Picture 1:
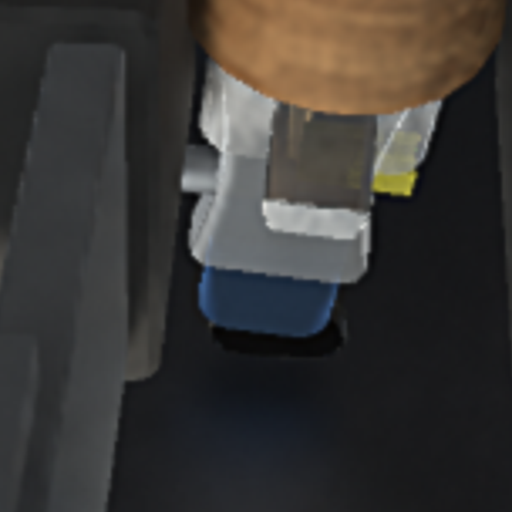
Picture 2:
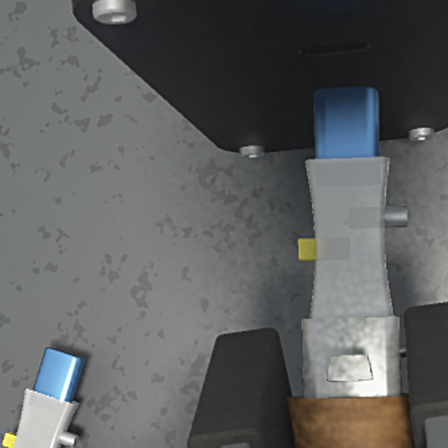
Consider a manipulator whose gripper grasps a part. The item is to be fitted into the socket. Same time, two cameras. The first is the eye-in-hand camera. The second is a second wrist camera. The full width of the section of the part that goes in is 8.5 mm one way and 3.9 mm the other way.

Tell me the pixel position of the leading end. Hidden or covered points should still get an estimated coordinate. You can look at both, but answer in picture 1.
(264, 306)

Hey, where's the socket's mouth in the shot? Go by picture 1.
(278, 323)

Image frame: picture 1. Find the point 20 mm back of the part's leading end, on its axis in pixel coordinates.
(299, 155)

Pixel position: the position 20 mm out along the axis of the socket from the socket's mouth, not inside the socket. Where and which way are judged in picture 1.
(295, 177)

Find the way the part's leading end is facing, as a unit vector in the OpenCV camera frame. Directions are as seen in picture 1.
[-0.13, 0.56, 0.82]

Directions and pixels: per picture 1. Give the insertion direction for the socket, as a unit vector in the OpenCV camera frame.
[-0.07, 0.57, 0.82]

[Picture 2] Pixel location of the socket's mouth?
(334, 50)

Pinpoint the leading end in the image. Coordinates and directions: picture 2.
(345, 90)

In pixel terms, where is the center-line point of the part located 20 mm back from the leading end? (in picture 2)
(349, 243)

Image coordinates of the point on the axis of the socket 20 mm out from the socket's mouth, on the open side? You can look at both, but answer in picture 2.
(347, 199)

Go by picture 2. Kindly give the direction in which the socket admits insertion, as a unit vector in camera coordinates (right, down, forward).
[-0.09, -1.00, 0.00]

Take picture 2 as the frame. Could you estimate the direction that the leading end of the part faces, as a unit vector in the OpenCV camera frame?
[-0.03, -1.00, 0.00]

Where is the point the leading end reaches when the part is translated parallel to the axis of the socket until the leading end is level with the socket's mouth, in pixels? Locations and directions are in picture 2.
(341, 45)

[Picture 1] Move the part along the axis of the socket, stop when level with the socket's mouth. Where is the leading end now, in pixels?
(260, 346)

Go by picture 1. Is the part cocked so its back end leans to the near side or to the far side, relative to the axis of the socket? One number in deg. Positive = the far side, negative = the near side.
0

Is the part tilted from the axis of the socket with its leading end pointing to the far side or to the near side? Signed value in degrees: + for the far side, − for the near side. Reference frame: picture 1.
0

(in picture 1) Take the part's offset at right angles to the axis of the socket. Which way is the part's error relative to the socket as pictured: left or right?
Left

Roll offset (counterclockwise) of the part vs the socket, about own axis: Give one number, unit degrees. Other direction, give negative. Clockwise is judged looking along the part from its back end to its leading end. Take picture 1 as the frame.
-3

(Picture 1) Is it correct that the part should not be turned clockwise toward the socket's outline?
Yes

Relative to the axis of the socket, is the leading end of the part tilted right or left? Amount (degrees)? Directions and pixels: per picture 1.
left, 3°

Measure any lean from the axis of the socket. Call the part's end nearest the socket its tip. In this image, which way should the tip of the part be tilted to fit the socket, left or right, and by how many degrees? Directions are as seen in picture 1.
Right, 3 degrees

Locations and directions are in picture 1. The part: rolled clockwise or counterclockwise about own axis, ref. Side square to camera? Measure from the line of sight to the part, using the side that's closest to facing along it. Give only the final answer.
counterclockwise

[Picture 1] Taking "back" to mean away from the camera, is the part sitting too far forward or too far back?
too far forward
